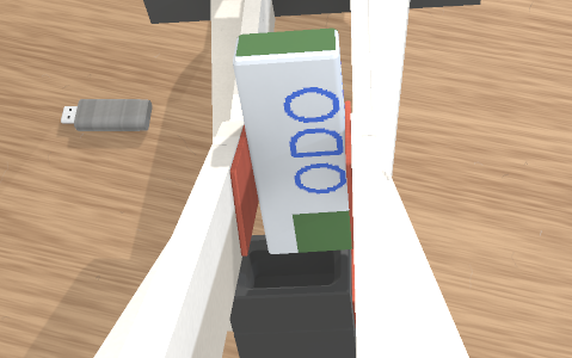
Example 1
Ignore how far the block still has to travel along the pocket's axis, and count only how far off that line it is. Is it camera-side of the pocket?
No.

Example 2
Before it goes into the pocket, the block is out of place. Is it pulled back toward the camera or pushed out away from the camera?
Pushed out

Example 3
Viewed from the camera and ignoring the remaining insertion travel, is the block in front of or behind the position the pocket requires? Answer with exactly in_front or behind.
behind

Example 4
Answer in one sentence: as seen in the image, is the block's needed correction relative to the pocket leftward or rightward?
Its needed correction is leftward.
